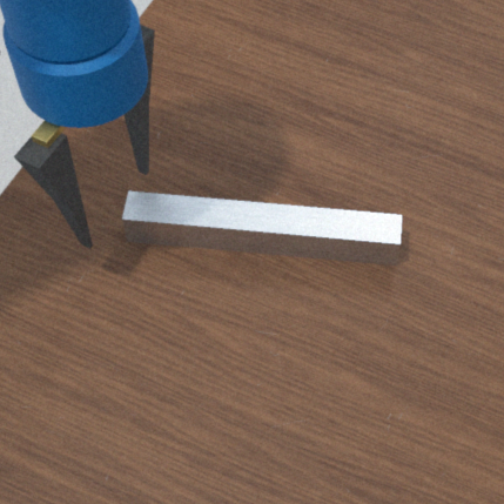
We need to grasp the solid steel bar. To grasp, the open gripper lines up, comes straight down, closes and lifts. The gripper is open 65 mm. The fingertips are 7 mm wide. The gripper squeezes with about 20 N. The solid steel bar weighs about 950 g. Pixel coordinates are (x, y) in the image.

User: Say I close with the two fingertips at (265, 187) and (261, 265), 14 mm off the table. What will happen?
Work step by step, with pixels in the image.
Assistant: Way in: clear.
The fingers overlap it by 14 mm from their tips.
Width at the pads: 23 mm
Once gripped, the pads press on it about 5° from head-on.
Weight: about 950 g
Center of mass: (263, 228), 1 mm horizontally from the middle of where it's gripped
The pads can hold that.
Answer: It's held firmly, and lifts cleanly.
